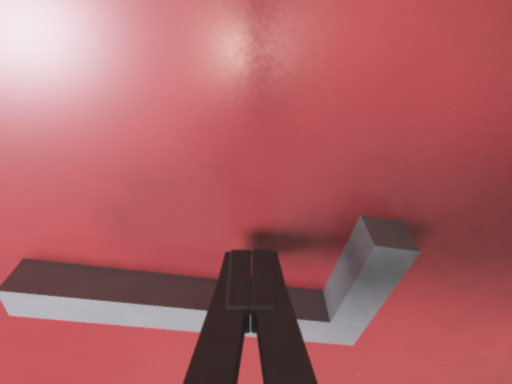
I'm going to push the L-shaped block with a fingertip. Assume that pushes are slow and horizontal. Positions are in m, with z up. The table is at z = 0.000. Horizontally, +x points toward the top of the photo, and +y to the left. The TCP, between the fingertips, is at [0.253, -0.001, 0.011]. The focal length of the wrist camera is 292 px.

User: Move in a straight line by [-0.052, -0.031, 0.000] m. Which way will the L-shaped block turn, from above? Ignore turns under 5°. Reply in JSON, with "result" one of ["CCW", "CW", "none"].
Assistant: {"result": "CW"}
